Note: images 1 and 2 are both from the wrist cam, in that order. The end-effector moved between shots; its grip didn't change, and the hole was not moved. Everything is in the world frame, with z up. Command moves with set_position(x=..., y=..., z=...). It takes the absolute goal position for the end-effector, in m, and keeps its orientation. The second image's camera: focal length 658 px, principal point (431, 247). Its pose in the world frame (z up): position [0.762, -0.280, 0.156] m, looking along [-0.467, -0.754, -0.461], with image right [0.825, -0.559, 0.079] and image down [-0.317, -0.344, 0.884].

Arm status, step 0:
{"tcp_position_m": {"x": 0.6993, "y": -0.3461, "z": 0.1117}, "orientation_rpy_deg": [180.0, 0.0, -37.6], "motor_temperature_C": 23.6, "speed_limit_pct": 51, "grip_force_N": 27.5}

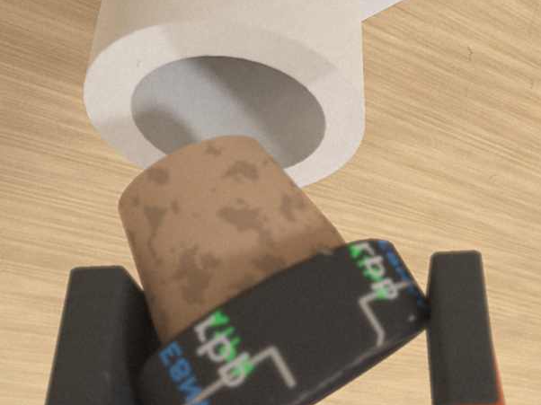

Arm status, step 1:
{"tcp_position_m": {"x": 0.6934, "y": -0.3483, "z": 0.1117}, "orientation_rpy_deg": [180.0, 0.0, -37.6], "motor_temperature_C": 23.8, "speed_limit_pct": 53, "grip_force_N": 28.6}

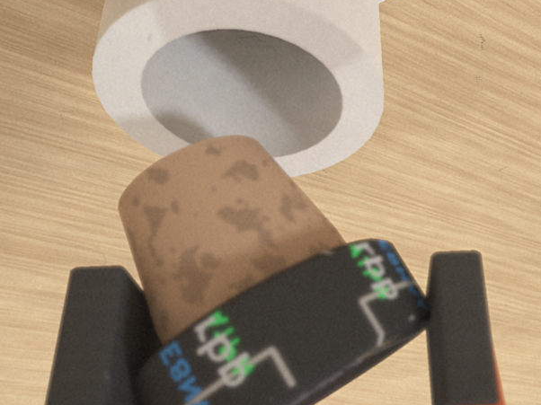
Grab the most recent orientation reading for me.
[180.0, 0.0, -37.6]
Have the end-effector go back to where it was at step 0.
set_position(x=0.6993, y=-0.3461, z=0.1117)
